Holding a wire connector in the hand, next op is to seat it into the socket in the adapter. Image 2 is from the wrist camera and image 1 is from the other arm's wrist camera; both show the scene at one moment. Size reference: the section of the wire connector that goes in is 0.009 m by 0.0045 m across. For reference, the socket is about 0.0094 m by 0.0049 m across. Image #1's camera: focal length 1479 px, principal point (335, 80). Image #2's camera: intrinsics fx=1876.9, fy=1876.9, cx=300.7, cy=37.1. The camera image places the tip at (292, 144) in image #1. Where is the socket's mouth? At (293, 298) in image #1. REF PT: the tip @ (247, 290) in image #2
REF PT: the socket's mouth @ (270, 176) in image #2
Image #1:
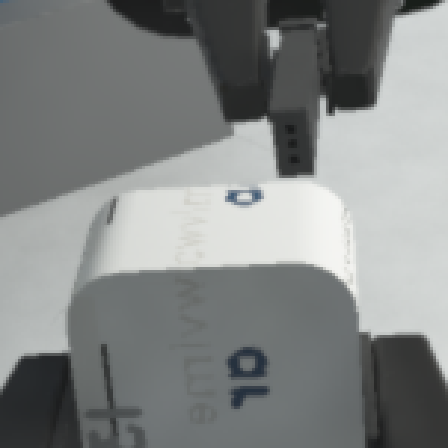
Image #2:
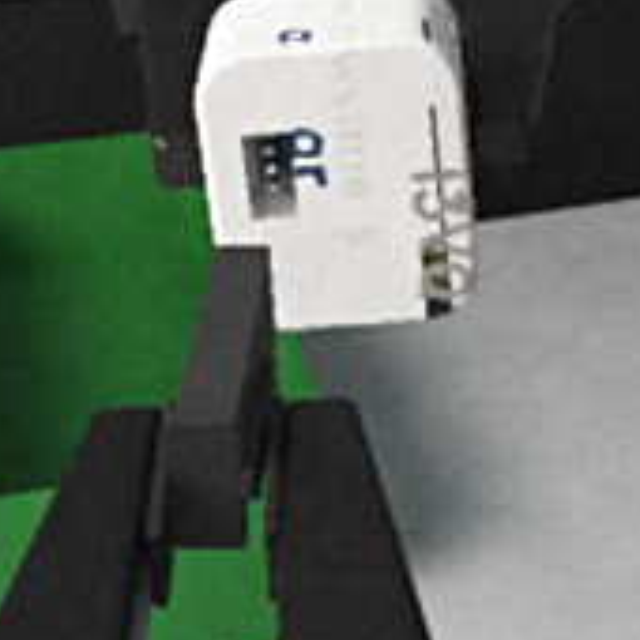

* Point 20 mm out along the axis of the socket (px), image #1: (293, 204)
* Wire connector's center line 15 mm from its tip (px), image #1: (298, 92)
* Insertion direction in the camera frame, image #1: [0.02, 0.39, -0.92]
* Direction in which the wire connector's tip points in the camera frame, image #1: [-0.02, 0.40, -0.92]
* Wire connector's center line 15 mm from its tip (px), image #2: (226, 390)
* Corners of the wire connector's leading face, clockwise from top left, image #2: (216, 243), (270, 243), (277, 337), (224, 337)
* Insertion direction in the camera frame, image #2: [0.04, -0.38, 0.92]
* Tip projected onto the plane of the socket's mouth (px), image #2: (266, 144)
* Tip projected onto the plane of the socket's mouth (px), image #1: (290, 267)

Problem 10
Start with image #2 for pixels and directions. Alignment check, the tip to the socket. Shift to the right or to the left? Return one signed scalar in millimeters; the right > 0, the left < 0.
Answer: 1

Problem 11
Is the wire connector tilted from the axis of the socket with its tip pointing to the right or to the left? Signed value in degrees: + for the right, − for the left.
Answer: 2

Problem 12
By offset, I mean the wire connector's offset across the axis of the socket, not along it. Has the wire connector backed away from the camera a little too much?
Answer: No

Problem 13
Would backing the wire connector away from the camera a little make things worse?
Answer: No
